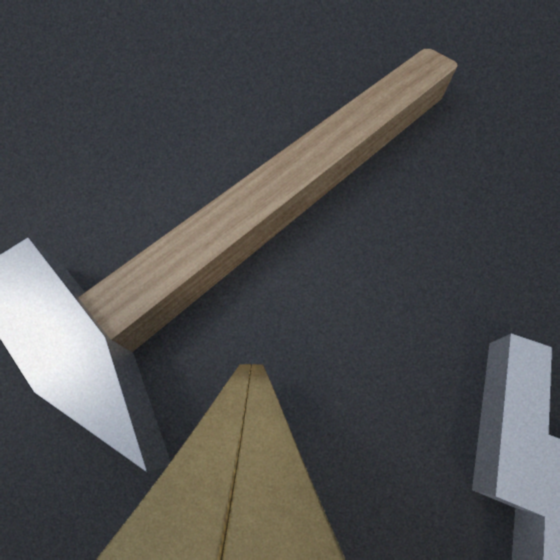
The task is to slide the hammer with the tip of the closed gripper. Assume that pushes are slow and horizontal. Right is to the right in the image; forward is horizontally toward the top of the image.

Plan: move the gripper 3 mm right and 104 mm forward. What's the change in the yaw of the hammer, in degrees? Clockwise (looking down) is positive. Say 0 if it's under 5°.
-16

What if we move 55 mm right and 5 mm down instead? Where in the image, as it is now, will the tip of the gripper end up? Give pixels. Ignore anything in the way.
[399, 372]
